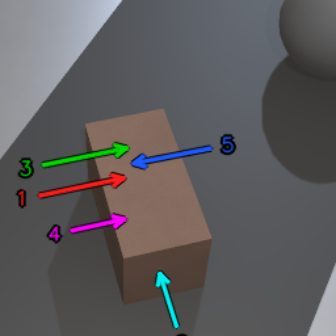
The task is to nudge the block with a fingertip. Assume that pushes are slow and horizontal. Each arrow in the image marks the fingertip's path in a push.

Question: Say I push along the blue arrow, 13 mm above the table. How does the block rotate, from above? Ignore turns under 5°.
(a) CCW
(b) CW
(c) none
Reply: a
